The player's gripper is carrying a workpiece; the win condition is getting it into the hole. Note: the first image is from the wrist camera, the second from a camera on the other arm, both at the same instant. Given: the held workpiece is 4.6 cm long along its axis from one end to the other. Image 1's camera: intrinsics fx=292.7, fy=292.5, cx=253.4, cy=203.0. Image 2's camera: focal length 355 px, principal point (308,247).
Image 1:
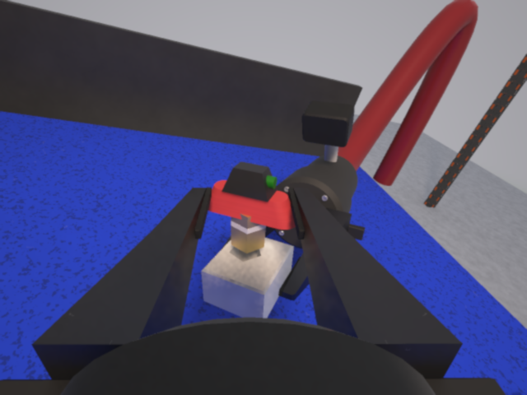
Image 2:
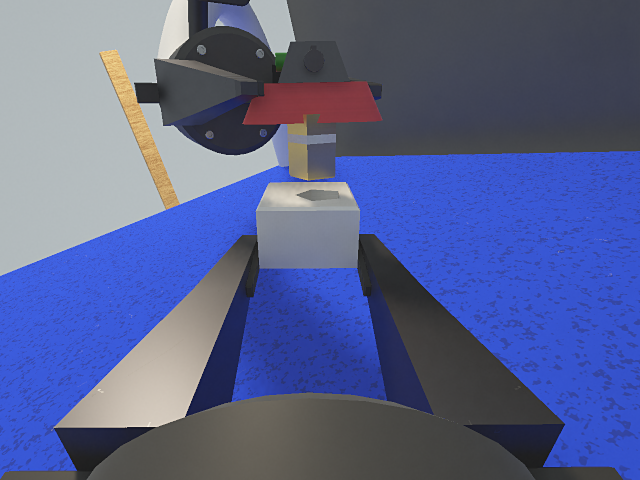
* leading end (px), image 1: (248,243)
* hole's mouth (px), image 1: (245,250)
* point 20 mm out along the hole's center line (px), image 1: (246,221)
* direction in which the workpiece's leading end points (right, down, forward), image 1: [-0.04, 0.87, 0.49]
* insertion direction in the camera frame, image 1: [-0.02, 0.87, 0.49]
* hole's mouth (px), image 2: (319,194)
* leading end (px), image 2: (313,175)
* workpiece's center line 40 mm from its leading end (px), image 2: (312,61)
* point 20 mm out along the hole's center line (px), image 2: (319,143)
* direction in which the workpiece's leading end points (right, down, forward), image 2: [0.02, 0.92, 0.39]
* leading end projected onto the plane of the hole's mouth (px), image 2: (313,193)
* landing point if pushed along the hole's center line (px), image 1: (247,253)

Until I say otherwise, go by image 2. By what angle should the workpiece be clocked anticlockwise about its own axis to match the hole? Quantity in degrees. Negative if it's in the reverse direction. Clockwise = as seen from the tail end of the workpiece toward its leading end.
-4

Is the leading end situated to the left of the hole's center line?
yes
